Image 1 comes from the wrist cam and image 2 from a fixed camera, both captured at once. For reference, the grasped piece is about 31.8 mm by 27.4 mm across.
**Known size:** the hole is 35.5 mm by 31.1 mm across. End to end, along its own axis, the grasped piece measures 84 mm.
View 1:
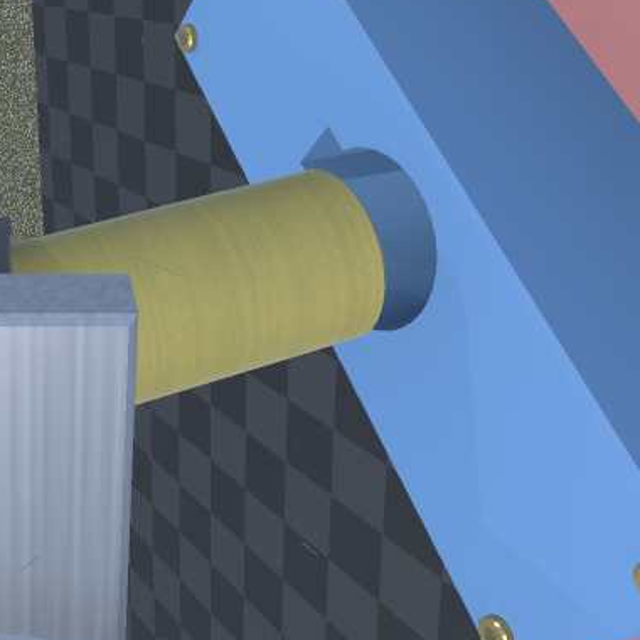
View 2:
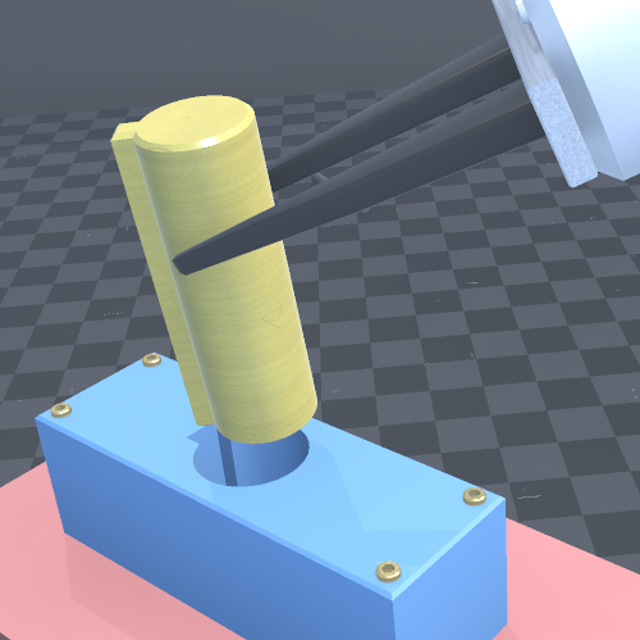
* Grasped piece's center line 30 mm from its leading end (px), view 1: (164, 299)
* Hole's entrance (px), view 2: (251, 451)
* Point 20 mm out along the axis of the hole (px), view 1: (267, 260)

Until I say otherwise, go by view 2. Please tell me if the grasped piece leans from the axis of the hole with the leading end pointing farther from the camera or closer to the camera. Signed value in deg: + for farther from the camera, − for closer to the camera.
4.9

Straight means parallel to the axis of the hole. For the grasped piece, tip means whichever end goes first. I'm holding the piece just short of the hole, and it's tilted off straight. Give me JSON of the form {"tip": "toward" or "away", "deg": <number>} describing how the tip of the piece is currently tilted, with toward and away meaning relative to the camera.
{"tip": "away", "deg": 4.9}

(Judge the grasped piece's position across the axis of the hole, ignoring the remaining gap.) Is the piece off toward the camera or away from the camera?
away from the camera

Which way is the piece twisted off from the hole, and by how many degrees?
Counterclockwise, 39.2°

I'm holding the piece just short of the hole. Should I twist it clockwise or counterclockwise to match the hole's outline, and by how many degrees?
Clockwise, 39.2 degrees.
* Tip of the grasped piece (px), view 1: (335, 252)

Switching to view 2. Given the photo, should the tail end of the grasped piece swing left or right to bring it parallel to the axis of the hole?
Right

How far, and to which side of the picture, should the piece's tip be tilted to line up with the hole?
5.1° to the left

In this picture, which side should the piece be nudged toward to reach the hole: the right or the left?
It should be nudged toward the left.

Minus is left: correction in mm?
-5 mm
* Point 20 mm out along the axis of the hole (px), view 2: (241, 388)
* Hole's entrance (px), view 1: (367, 239)
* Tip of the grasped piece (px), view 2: (266, 413)
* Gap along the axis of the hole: 0.011 m
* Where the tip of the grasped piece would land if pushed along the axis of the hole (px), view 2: (271, 446)
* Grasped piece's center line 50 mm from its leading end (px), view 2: (225, 250)
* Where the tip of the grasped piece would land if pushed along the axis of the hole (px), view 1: (390, 240)

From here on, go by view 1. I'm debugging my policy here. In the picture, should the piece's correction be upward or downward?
Upward
